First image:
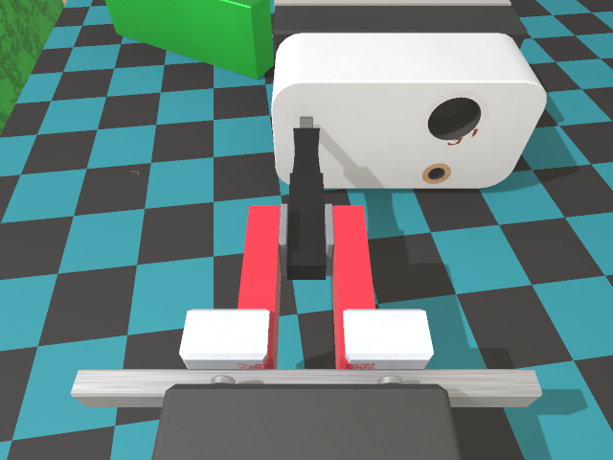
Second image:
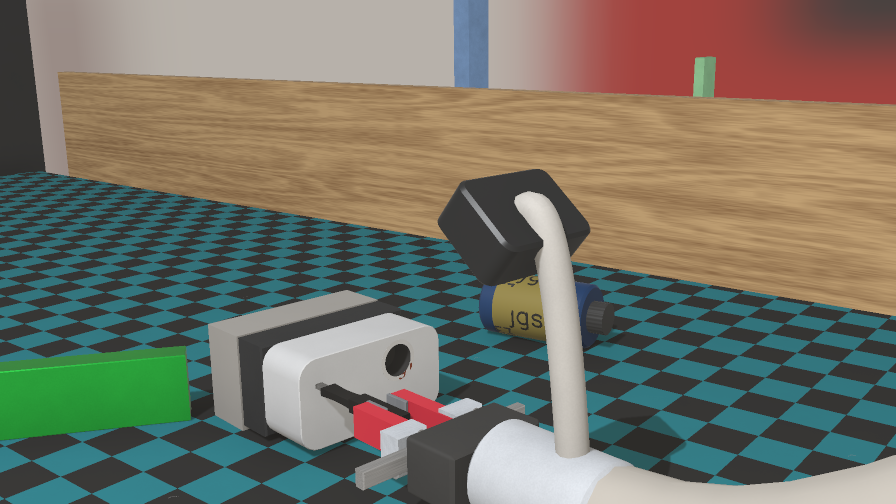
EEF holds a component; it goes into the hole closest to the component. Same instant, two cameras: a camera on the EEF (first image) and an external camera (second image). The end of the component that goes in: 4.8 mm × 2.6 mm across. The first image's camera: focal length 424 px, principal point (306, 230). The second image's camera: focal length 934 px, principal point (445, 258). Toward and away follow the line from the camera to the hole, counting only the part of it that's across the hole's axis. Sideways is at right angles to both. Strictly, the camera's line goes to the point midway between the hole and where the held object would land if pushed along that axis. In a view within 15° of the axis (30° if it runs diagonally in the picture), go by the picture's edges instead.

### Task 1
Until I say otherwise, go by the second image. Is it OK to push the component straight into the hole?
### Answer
Yes. It's lined up and straight, so slide it straight in.
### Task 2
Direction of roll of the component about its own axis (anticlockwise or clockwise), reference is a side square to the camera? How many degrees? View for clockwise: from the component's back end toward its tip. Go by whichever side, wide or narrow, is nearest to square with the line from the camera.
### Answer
Hard to tell from this view: somewhere between 13 degrees anticlockwise and 47 degrees anticlockwise. A closer look or another angle would help.
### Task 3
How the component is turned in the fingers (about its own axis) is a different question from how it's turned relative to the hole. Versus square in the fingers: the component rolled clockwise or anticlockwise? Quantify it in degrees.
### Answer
0 degrees
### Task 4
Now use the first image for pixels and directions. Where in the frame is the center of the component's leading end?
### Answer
(306, 121)
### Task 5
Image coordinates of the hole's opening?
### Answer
(306, 119)
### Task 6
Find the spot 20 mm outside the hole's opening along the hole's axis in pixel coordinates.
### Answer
(306, 155)
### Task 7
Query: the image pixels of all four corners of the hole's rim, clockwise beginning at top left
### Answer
(299, 116), (313, 116), (313, 122), (299, 122)
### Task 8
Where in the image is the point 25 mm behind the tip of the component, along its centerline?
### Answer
(306, 167)
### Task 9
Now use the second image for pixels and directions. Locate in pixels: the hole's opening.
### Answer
(319, 385)
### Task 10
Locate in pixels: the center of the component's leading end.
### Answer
(320, 386)
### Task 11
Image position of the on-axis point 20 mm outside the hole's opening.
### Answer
(341, 395)
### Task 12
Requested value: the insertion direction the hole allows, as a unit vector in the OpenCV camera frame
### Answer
[-0.68, -0.17, 0.71]
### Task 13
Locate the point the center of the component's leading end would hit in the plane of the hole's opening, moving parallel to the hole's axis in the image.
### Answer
(319, 385)
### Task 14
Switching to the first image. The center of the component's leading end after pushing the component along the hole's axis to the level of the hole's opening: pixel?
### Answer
(306, 119)
